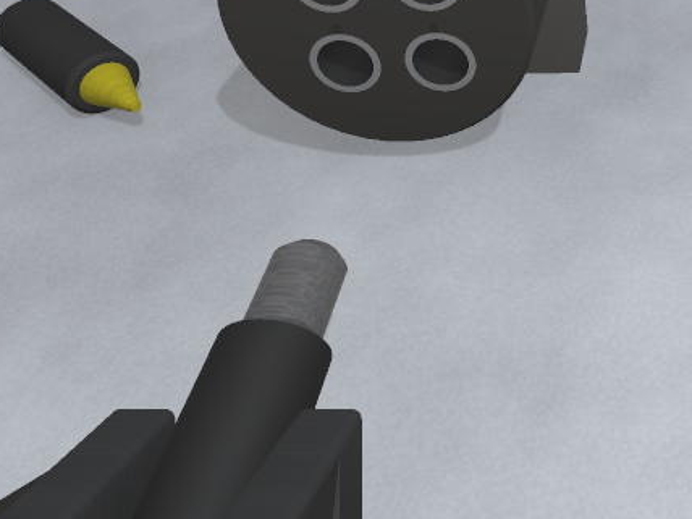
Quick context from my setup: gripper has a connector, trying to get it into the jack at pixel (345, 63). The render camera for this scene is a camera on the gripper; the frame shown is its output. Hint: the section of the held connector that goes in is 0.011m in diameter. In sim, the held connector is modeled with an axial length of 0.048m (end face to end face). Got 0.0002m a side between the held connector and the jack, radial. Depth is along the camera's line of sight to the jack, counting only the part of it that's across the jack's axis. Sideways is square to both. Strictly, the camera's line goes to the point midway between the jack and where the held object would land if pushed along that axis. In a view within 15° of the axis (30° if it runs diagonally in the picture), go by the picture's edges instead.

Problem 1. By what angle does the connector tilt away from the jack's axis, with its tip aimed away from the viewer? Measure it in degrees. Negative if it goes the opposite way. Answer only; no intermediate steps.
-7
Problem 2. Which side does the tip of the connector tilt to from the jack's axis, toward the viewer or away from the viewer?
Toward
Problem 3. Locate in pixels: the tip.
(314, 254)
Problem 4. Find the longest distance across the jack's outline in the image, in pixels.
58 px
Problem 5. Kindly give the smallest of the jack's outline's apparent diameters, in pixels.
44 px
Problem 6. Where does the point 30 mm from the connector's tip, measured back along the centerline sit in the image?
(219, 485)
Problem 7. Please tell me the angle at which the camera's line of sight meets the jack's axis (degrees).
42°
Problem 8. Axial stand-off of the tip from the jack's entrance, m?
0.0447 m
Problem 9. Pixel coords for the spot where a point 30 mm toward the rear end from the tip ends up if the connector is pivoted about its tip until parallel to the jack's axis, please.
(205, 464)
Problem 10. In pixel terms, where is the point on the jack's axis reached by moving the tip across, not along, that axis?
(229, 243)
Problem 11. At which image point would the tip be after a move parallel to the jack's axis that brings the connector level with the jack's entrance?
(408, 72)
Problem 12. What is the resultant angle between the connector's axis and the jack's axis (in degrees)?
9°
